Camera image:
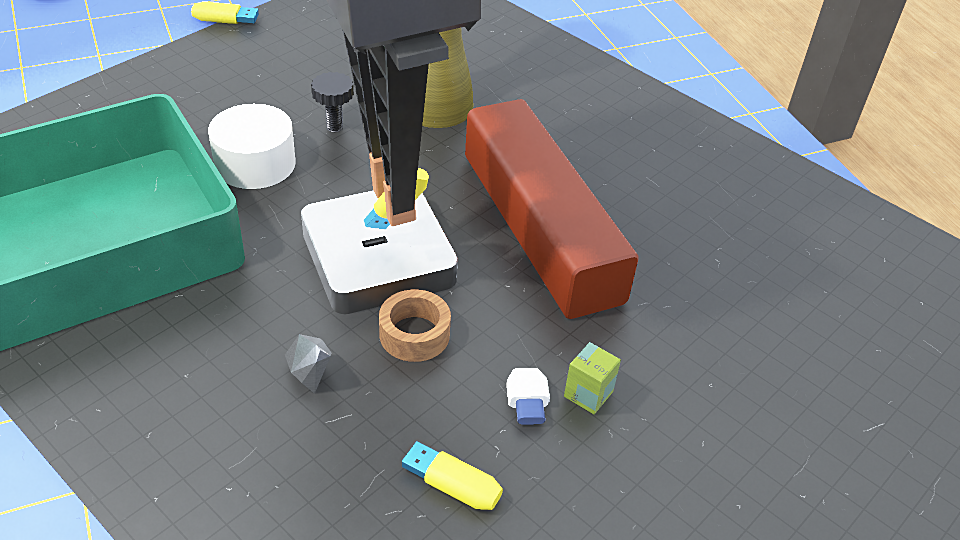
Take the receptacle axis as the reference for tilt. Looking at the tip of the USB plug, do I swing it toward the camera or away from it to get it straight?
Toward

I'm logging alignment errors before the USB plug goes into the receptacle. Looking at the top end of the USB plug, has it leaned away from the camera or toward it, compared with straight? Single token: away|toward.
toward

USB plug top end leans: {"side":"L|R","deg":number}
{"side":"R","deg":30}
